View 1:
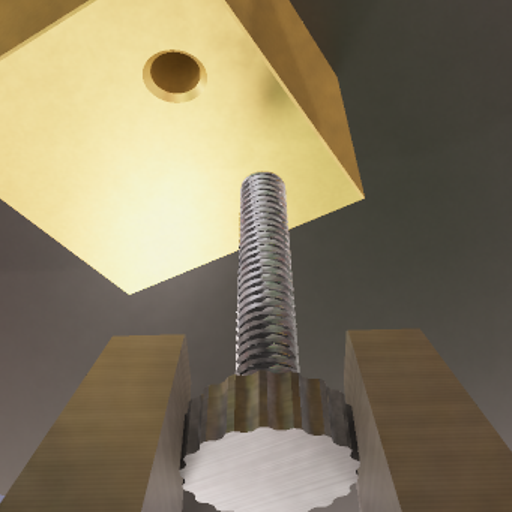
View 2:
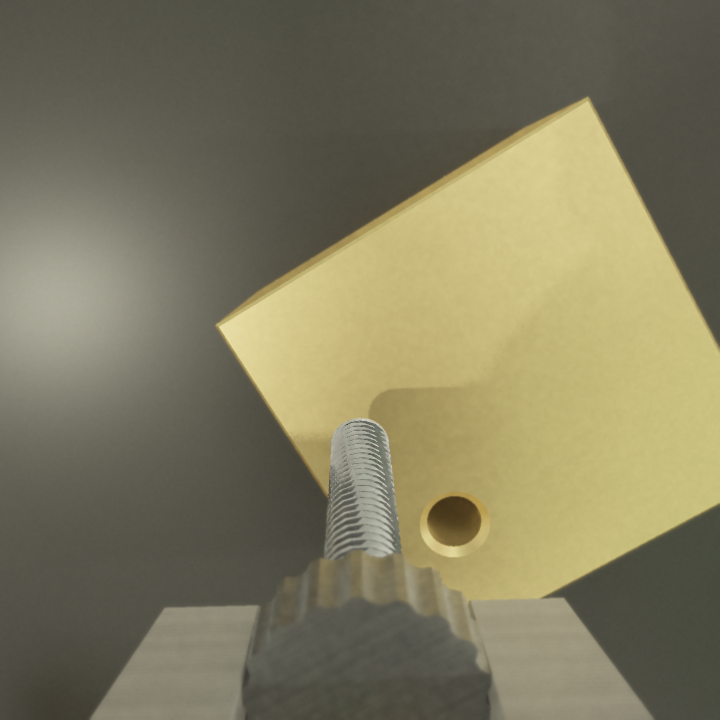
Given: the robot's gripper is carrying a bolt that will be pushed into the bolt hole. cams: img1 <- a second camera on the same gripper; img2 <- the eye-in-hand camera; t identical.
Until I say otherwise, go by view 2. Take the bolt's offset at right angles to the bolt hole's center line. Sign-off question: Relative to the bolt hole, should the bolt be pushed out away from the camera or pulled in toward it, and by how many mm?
Out away from the camera, 13.7 mm
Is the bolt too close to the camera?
Yes.
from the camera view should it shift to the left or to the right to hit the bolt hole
to the right
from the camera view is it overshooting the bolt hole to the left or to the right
to the left
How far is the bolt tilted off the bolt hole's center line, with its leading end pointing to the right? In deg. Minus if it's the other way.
0
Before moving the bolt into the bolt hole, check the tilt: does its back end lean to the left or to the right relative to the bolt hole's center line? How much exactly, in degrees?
0°
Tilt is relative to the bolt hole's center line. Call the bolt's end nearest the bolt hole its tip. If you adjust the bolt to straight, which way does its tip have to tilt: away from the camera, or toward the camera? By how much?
Away from the camera, 6 degrees
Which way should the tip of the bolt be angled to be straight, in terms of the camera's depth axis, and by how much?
Away from the camera, 6°
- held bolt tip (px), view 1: x=262, y=187
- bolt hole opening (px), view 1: x=175, y=77
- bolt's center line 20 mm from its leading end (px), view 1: x=266, y=312
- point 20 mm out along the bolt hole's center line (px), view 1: x=159, y=192
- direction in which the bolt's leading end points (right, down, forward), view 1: [-0.02, -0.58, 0.82]
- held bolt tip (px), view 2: x=360, y=443
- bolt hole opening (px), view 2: x=455, y=524
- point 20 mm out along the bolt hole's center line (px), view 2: x=480, y=618
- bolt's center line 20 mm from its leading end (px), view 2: x=362, y=551
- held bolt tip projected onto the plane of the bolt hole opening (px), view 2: x=360, y=421
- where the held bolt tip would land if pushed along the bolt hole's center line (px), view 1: x=261, y=148
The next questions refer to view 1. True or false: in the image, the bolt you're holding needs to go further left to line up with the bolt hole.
True
